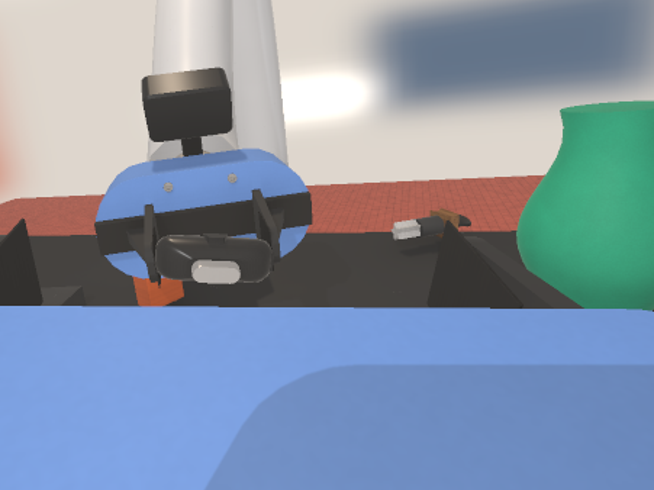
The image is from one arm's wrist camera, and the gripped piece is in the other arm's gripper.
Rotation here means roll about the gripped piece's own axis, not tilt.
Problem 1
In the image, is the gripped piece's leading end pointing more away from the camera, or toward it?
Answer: Toward

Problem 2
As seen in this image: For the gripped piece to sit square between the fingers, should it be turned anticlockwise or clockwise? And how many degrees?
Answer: 11 degrees anticlockwise

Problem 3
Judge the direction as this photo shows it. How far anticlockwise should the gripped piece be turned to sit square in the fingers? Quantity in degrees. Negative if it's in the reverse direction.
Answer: 11
